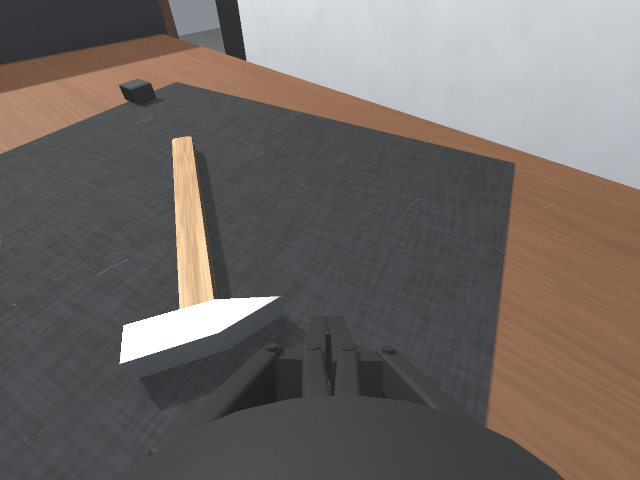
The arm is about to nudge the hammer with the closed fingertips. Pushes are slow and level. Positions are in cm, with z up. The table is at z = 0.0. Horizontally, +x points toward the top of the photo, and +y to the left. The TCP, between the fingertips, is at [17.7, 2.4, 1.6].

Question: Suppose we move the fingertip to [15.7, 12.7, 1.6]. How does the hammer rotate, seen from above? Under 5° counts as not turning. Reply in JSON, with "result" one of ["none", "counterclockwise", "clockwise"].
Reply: {"result": "none"}

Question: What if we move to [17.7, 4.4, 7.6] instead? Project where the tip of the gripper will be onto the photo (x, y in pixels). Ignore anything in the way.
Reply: [274, 261]

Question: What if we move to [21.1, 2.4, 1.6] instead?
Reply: [325, 279]
